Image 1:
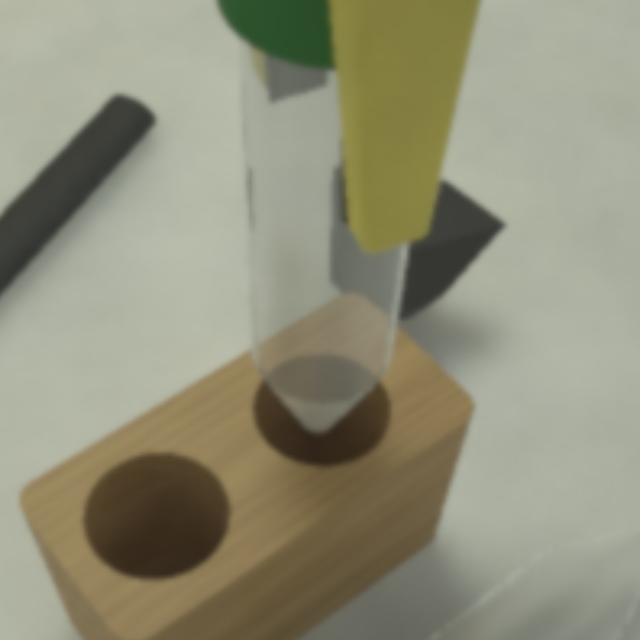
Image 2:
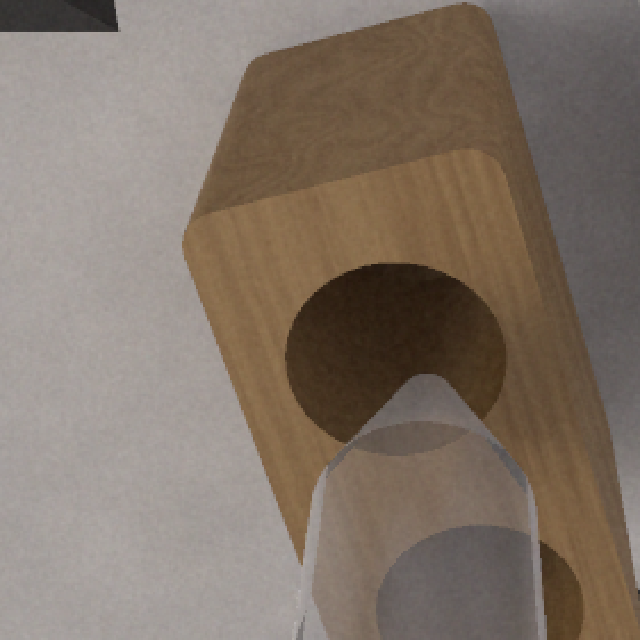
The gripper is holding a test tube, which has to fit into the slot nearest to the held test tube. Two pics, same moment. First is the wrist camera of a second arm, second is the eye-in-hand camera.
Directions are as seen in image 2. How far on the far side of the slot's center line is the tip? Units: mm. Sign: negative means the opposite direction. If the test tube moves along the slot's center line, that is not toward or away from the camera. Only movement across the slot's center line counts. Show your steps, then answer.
Image 2: tip at (427, 394), slot at (395, 361)
Image 1: tip at (317, 418), slot at (322, 408)
Let g be the gap along the axis, d the offset away from image 2's camera, and s the offset to the right in image 2
s ≈ 3.8 mm
In image 2 it looks 3.5 mm out along the axis: 0.55 g + 0.84 d - 0.02 s = 3.5
In image 1 it looks -2.0 mm out along the axis: 0.59 g - 0.33 d - 0.74 s = -2.0
Solving: g = 2.8 mm, d = 2.5 mm
Final answer: +2.5

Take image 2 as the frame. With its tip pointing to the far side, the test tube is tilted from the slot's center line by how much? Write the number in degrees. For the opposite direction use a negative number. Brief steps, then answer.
If it were straight, the test tube would be seen about 35° from end-on
It's seen about 35° from end-on
Its tail end leans 35 - 35 = 0°
Final answer: 0

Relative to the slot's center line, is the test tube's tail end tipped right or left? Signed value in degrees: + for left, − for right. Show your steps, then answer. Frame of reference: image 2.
Tip at (427, 394)
30 mm back along its center line: (421, 582)
If it were straight, that would be at (421, 578)
The difference has a component of 0.0 px left
At about 10.37 px/mm, that's 0.0 / 10.37 = 0.0 mm
Its tail end leans asin(0.0 / 30) = 0° that way
Final answer: 0
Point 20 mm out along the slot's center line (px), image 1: (327, 339)
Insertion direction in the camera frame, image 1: [0.00, 0.49, 0.87]
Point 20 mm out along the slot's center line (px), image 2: (388, 470)
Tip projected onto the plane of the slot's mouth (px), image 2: (427, 380)
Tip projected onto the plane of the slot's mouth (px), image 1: (317, 427)

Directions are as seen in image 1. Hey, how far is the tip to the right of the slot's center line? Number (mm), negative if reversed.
-0.7
